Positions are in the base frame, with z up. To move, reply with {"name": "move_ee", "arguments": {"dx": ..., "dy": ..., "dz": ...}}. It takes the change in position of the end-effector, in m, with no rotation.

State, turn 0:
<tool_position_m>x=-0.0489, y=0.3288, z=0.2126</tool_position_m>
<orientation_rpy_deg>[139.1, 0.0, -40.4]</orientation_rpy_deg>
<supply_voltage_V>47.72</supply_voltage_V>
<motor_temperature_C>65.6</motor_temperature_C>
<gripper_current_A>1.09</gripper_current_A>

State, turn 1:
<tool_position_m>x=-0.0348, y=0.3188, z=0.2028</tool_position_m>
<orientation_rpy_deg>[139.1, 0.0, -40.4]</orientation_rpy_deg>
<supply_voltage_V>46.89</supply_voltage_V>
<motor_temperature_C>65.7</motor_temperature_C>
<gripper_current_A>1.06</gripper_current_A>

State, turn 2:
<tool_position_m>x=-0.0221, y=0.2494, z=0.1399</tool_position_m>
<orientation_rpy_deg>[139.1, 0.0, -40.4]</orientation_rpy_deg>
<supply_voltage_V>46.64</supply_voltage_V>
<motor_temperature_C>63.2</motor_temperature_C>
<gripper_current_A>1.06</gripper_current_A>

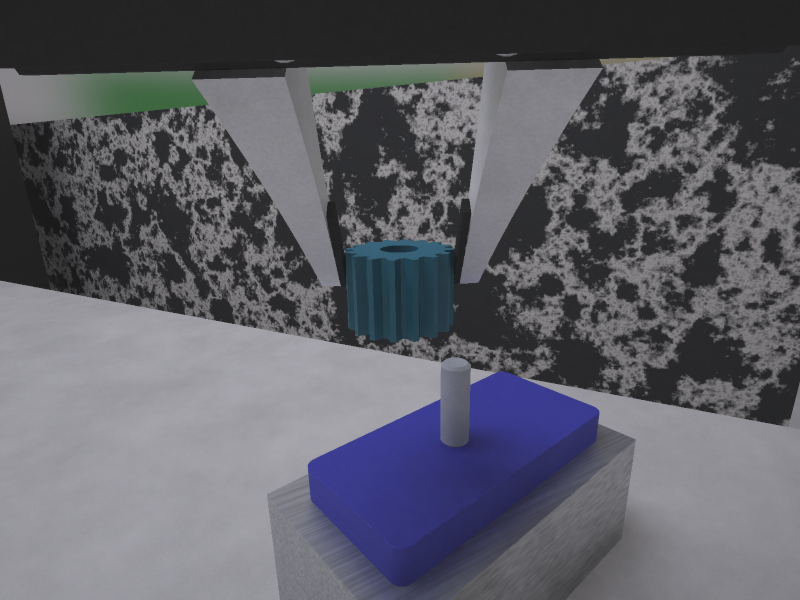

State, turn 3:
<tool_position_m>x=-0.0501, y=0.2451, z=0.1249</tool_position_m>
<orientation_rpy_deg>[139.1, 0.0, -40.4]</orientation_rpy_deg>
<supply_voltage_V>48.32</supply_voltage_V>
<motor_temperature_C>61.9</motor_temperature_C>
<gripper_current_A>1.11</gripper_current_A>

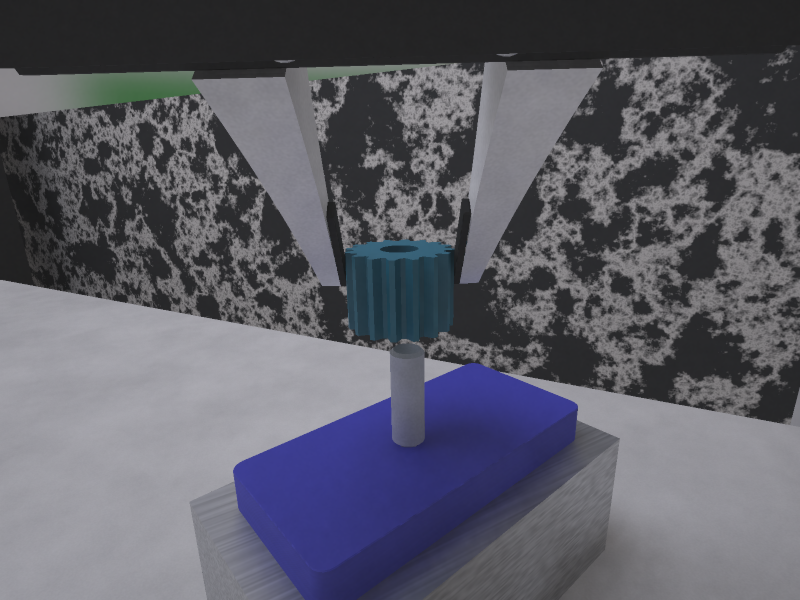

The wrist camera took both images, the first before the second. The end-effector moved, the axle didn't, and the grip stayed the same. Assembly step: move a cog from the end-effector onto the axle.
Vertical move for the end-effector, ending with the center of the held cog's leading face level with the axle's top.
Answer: {"name": "move_ee", "arguments": {"dx": 0.0000, "dy": 0.0000, "dz": -0.0088}}
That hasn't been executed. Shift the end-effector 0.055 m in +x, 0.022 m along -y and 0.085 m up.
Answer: {"name": "move_ee", "arguments": {"dx": 0.0550, "dy": -0.0220, "dz": 0.0850}}
